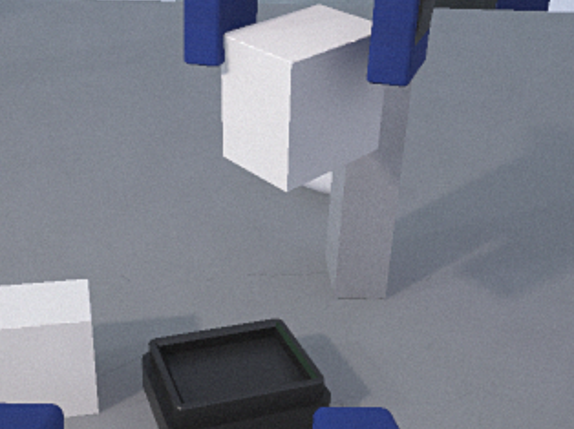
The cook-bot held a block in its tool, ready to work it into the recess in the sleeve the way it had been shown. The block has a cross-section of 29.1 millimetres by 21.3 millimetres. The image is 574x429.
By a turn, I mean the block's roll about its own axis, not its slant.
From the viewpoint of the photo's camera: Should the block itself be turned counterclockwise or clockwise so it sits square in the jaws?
Counterclockwise

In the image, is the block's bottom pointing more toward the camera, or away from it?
Away
